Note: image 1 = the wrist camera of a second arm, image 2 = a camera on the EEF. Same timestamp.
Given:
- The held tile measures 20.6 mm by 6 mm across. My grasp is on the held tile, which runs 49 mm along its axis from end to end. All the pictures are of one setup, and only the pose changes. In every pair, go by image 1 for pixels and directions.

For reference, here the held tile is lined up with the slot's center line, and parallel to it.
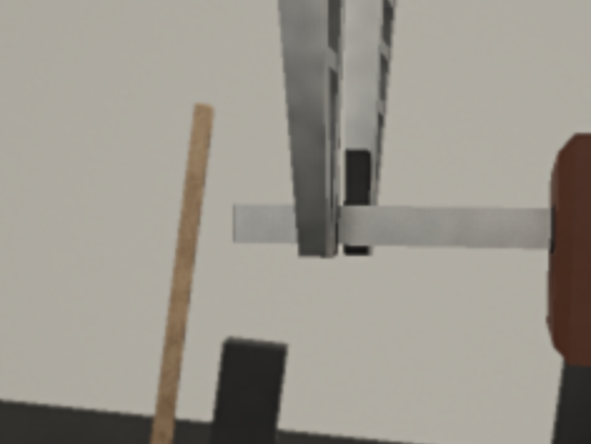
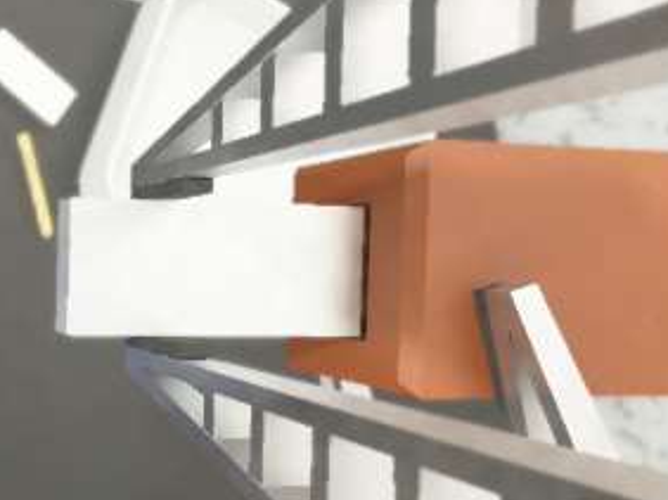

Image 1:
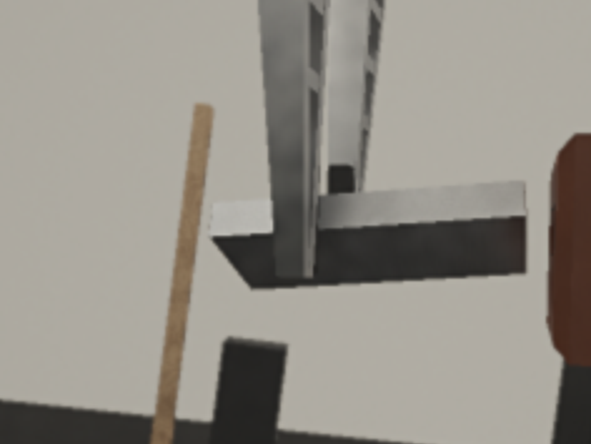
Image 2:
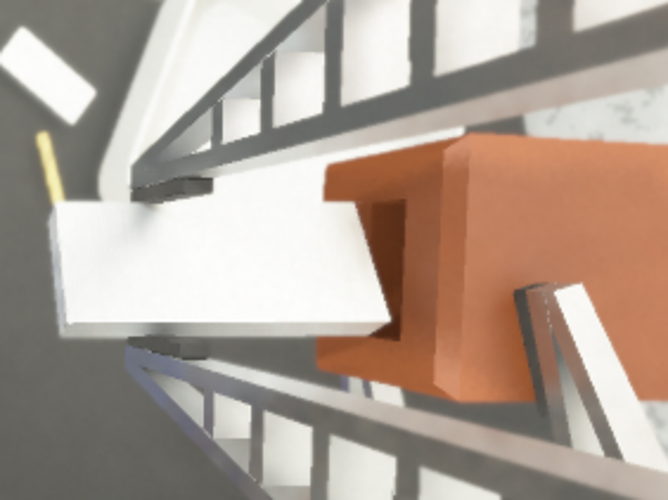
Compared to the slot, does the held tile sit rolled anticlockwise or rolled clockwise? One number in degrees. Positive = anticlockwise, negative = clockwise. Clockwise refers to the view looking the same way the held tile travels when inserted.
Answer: +27
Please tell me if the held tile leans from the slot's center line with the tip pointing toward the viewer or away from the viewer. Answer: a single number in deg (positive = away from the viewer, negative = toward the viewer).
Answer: +2
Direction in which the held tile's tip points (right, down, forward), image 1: [0.99, -0.06, -0.12]

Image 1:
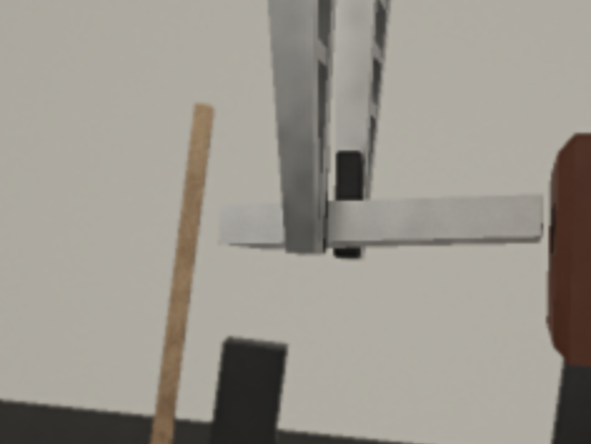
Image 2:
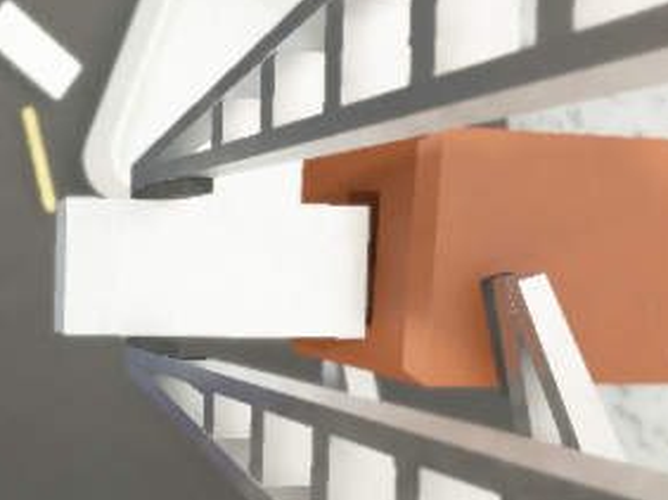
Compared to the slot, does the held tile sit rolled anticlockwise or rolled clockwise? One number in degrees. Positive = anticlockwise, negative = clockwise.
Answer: +2
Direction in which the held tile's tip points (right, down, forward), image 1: [0.99, -0.02, -0.15]

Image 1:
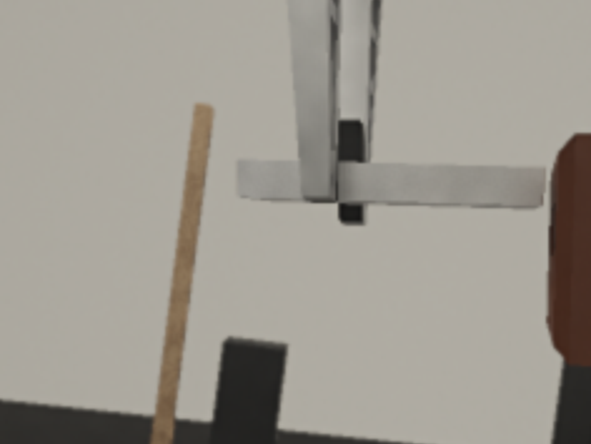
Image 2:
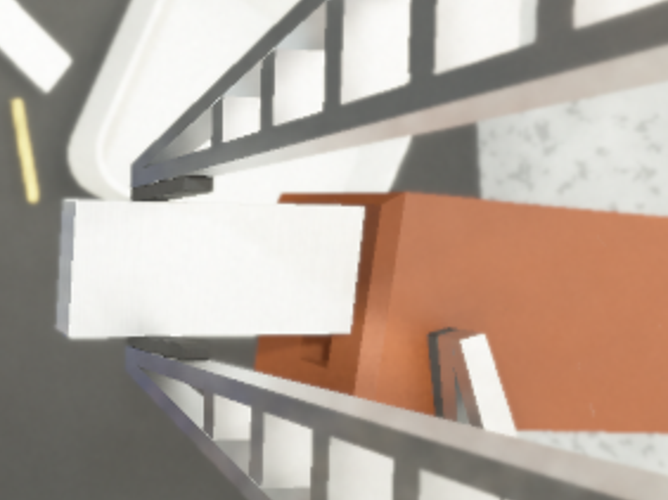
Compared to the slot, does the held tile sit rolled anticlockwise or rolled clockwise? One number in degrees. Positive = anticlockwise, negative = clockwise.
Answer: -1
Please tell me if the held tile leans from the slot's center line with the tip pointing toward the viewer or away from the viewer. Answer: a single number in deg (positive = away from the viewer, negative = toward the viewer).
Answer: +3
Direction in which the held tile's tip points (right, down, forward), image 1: [1.00, 0.04, -0.09]
